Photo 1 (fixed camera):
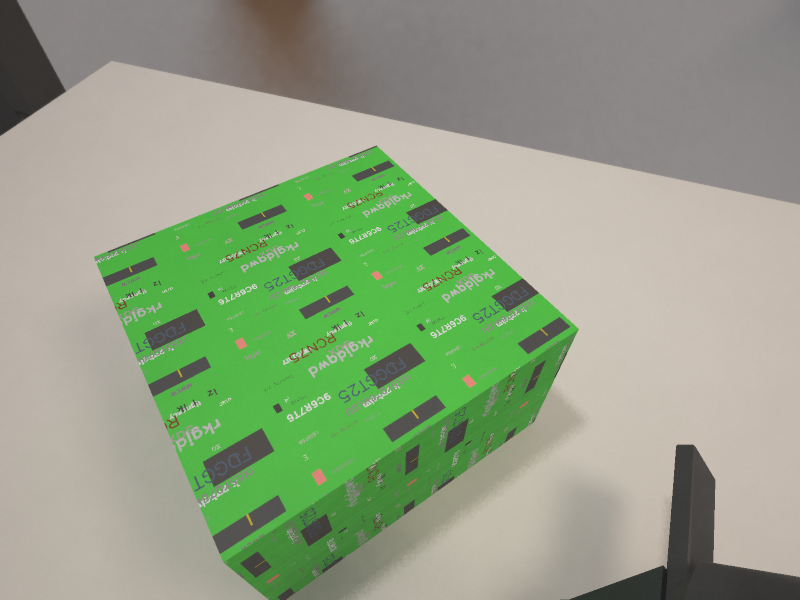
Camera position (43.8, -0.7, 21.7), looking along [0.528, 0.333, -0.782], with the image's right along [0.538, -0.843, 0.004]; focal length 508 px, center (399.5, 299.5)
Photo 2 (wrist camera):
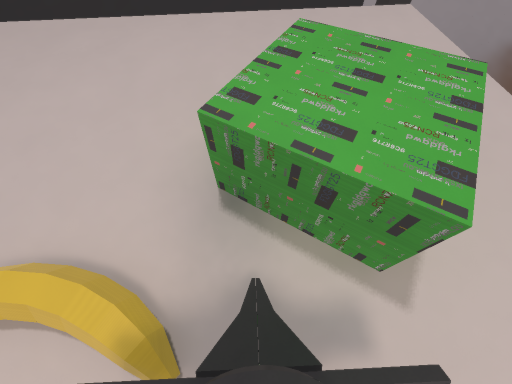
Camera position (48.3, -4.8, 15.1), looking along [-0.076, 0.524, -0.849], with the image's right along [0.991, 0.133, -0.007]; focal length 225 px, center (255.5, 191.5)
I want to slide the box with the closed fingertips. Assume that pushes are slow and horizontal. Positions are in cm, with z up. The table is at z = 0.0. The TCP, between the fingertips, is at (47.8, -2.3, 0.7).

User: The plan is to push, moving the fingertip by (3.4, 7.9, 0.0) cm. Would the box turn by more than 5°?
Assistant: No.
